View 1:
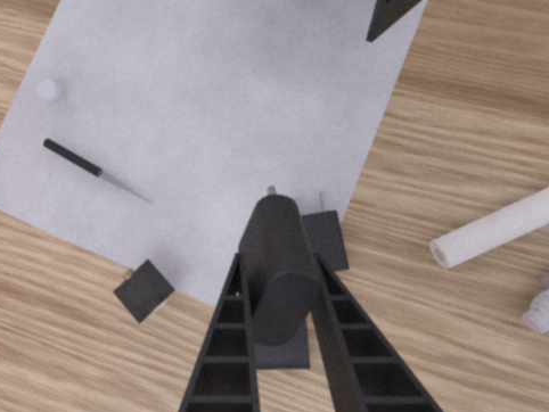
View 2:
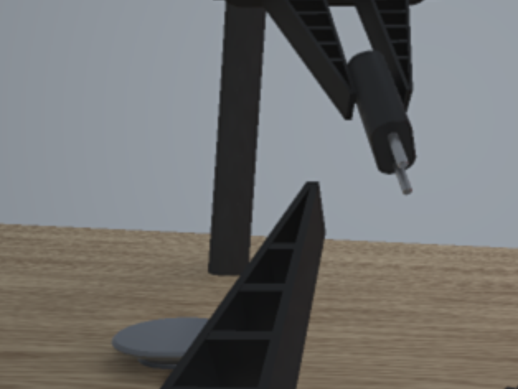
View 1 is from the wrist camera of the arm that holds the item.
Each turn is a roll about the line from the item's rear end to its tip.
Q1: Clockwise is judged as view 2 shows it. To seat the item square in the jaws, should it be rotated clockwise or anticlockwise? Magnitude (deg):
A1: clockwise, 17 degrees
